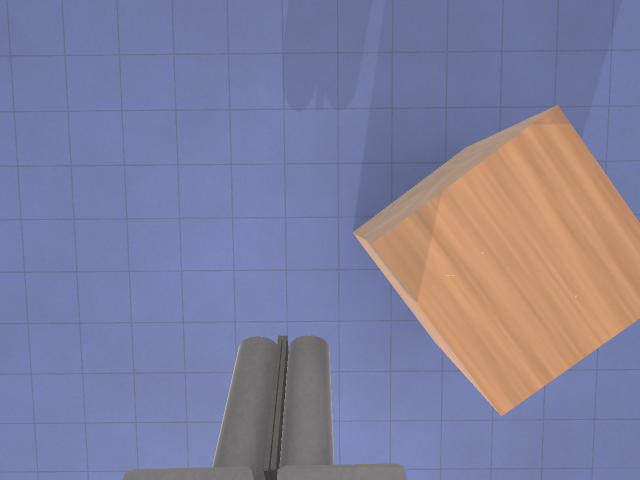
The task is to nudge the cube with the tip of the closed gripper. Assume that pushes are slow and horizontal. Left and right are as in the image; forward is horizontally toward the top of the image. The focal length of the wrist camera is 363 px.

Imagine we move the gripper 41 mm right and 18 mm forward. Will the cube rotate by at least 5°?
No.

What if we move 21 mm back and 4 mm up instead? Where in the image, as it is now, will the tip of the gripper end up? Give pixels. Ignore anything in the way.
(283, 443)

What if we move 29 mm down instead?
(293, 322)
